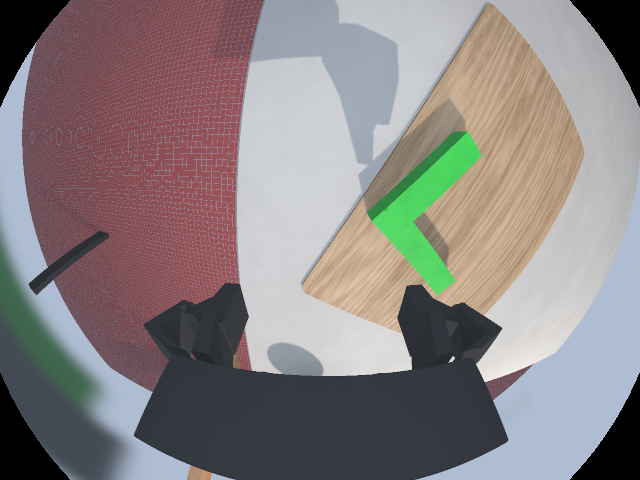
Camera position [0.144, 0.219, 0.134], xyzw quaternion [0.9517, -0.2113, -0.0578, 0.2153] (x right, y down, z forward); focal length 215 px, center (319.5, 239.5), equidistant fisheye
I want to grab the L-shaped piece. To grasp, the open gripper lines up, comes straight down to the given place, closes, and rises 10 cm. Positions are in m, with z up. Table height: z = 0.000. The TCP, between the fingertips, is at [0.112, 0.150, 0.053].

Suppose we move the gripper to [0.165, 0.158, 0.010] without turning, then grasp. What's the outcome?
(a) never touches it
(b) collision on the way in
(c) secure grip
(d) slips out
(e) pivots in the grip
c
